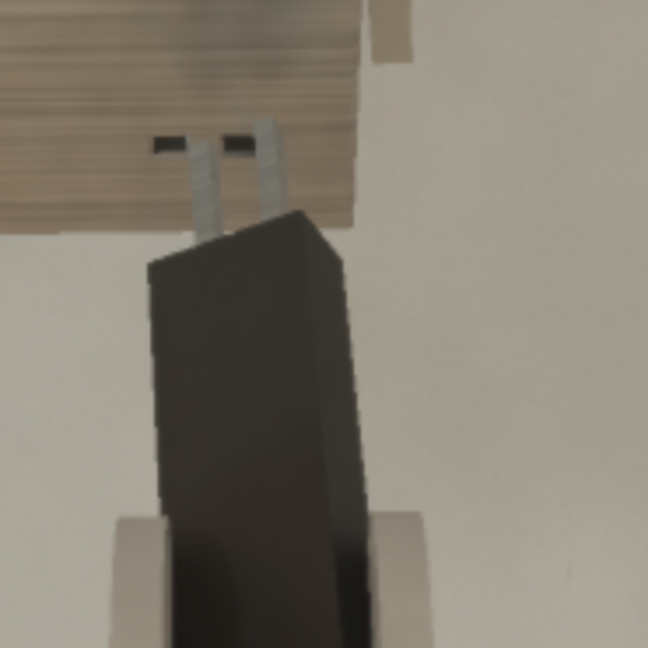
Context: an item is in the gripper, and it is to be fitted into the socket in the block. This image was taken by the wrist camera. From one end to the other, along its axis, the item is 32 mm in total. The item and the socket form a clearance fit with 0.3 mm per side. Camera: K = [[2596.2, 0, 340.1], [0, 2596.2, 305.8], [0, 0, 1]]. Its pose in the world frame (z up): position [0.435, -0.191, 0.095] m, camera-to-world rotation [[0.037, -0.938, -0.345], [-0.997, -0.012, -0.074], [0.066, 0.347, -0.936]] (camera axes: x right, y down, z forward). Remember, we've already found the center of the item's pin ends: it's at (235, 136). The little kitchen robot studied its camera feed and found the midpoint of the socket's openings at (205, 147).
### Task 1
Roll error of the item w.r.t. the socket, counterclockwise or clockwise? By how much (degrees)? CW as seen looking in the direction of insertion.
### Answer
Counterclockwise, 25°

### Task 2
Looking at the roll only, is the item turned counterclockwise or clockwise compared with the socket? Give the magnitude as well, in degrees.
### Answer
Counterclockwise, 25°

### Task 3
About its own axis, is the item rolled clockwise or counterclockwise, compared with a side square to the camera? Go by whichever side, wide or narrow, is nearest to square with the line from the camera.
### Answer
Counterclockwise

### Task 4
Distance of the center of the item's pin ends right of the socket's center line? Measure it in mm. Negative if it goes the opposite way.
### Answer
1.5

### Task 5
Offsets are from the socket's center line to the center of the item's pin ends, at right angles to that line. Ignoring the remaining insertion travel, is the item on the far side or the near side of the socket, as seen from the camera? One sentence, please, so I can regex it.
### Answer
It is on the near side.

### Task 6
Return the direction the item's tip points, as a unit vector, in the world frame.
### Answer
[0.56, 0.05, -0.83]

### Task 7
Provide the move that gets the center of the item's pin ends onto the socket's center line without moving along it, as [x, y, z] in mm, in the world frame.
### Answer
[-3.0, 1.4, -2.5]

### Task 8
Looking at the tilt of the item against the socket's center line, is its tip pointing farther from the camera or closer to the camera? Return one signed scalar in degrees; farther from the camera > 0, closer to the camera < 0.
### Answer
6

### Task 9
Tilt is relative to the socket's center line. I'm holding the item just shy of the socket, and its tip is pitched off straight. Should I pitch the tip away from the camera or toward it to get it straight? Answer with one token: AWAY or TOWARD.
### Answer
TOWARD

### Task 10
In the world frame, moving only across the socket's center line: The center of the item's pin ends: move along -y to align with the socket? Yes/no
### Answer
No

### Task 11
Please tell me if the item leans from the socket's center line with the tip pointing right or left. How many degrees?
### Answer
Left, 3°

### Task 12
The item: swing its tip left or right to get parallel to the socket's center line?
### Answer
Right
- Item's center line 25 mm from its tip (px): (270, 588)
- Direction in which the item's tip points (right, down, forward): [-0.08, -0.81, 0.58]
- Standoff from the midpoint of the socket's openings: 1.9 mm
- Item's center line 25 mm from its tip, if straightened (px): (239, 614)
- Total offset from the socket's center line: 4.1 mm
